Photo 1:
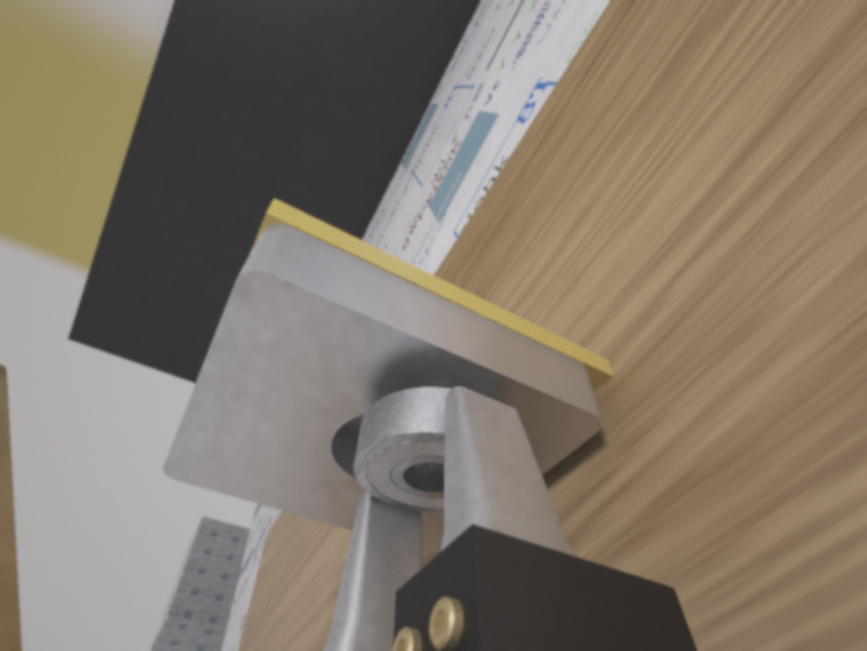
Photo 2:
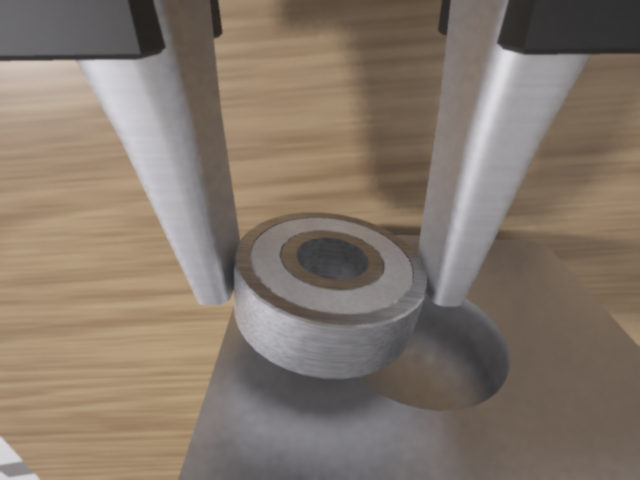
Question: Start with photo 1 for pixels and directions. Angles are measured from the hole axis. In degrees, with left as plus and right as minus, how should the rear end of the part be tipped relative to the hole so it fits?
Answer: -2°
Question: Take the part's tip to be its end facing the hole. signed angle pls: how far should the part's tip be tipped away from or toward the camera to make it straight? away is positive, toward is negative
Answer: +4°
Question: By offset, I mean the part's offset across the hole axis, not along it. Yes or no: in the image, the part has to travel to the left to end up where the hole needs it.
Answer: Yes
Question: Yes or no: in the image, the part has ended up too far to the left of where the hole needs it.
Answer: No
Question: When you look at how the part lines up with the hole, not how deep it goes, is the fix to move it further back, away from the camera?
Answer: Yes
